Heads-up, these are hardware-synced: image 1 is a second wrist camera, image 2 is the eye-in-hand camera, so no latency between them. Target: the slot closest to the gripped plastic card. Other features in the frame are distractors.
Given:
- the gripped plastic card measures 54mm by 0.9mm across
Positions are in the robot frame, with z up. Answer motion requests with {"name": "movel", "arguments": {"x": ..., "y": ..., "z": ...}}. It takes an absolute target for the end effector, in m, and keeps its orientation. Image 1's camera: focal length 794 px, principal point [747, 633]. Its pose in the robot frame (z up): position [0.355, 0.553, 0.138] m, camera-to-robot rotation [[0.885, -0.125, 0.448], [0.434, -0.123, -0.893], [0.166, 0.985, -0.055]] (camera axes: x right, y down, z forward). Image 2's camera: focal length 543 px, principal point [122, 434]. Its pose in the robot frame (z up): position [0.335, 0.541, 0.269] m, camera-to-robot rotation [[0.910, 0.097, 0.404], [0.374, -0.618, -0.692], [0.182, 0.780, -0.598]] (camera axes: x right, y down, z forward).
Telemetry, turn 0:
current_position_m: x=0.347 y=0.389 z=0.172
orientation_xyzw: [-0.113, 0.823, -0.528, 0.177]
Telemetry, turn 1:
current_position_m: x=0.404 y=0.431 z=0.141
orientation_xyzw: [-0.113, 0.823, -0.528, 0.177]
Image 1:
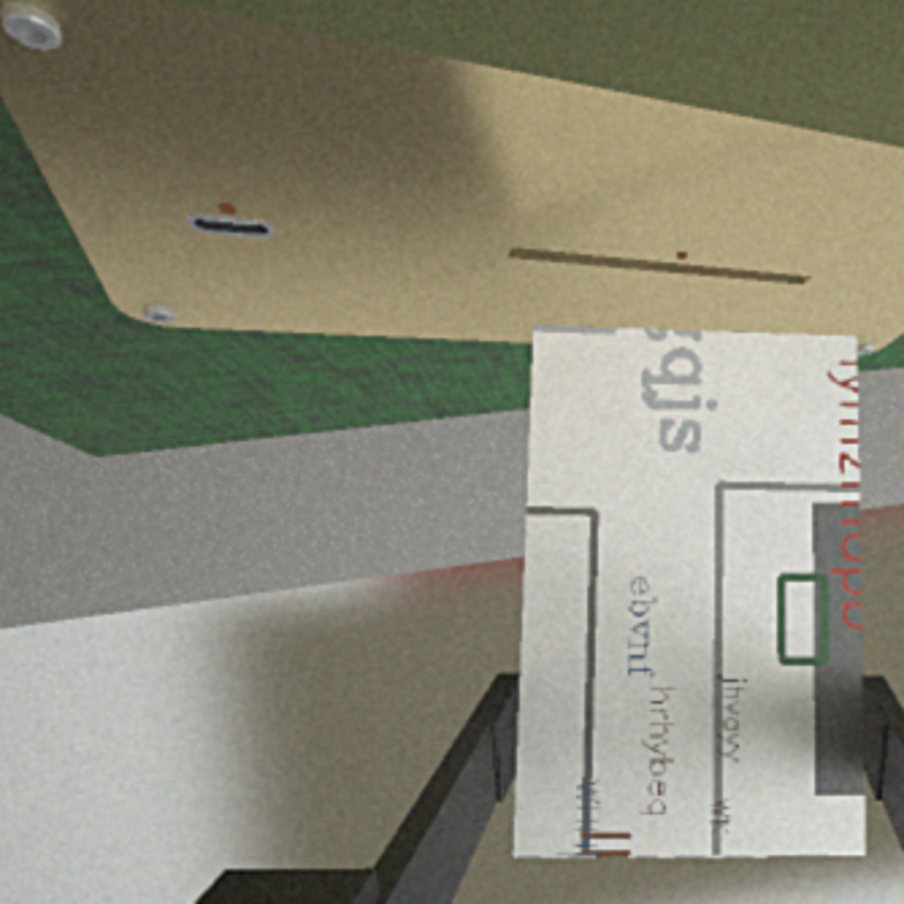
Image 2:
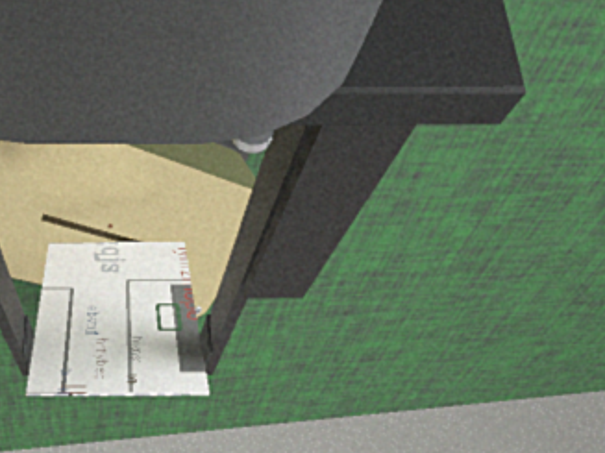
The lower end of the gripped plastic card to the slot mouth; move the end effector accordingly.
{"name": "movel", "arguments": {"x": 0.404, "y": 0.426, "z": 0.127}}
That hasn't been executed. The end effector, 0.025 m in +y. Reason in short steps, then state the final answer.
Now at x=0.404 y=0.431 z=0.141
Move by x=0.000 y=0.025 z=0.000
x: 0.404 + 0.000 = 0.404
y: 0.431 + 0.025 = 0.456
z: 0.141 + 0.000 = 0.141
Answer: {"name": "movel", "arguments": {"x": 0.404, "y": 0.456, "z": 0.141}}
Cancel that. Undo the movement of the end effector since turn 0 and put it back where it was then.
{"name": "movel", "arguments": {"x": 0.347, "y": 0.389, "z": 0.172}}
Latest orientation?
[-0.113, 0.823, -0.528, 0.177]
